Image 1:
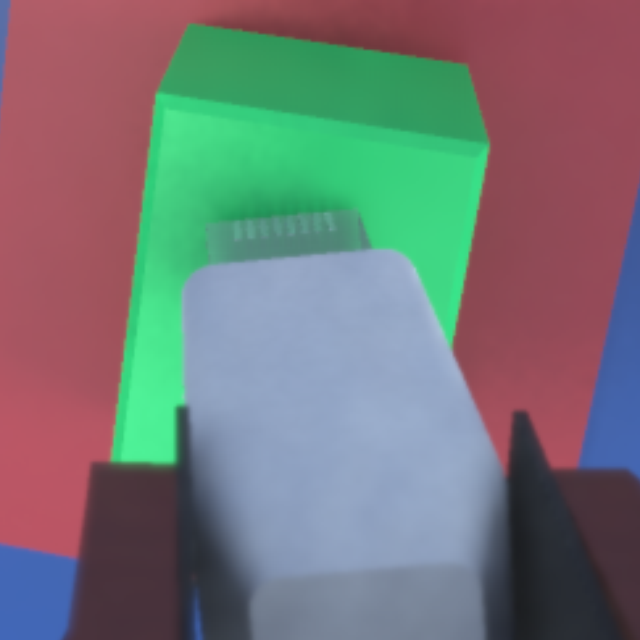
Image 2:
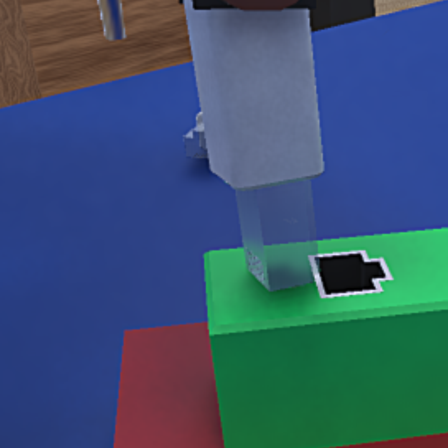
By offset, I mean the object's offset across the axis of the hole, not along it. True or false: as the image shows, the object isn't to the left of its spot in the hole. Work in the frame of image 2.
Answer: False
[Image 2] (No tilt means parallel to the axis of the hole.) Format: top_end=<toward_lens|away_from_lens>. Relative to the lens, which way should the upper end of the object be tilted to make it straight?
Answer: top_end=toward_lens
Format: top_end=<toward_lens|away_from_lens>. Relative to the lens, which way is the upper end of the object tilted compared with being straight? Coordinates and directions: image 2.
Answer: top_end=away_from_lens
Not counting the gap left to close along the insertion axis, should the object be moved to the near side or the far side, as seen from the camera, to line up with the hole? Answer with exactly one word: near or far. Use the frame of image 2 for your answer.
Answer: far
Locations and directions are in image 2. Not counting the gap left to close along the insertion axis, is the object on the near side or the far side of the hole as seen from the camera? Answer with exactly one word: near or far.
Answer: near
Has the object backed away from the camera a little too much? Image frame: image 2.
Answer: No
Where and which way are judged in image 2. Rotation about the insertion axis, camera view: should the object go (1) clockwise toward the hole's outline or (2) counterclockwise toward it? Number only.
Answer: 1
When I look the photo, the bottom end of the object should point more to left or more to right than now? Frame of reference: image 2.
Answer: left
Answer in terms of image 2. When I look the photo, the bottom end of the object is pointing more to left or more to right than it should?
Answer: right
